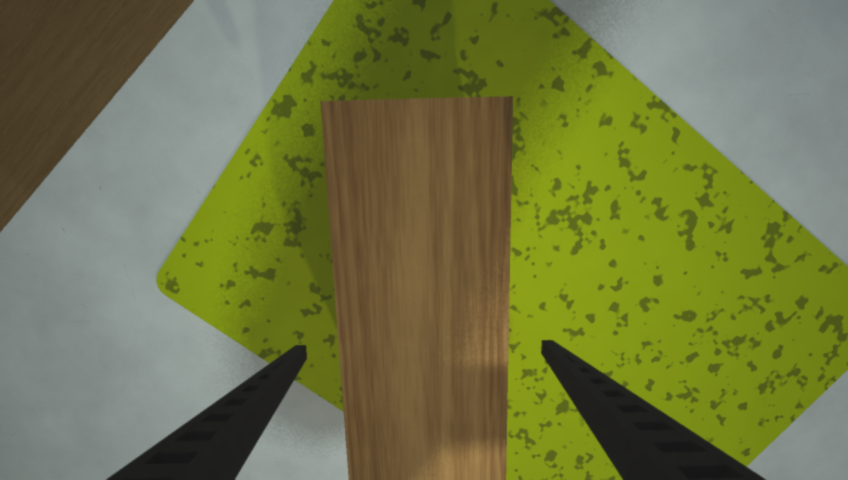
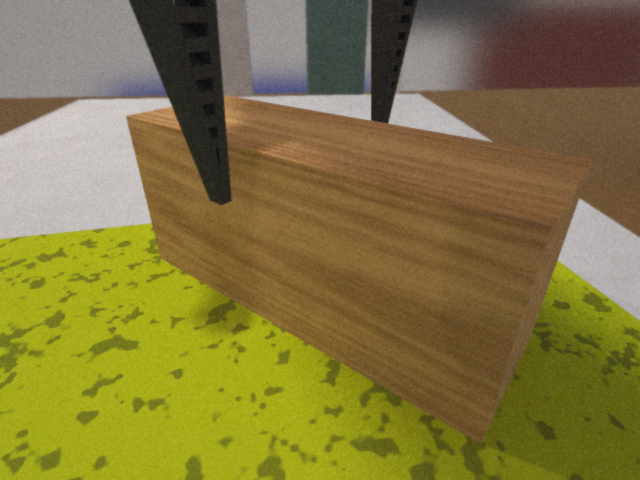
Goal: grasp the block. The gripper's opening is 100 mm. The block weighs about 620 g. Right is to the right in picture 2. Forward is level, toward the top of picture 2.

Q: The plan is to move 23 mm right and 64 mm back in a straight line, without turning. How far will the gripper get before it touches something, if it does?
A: About 34 mm
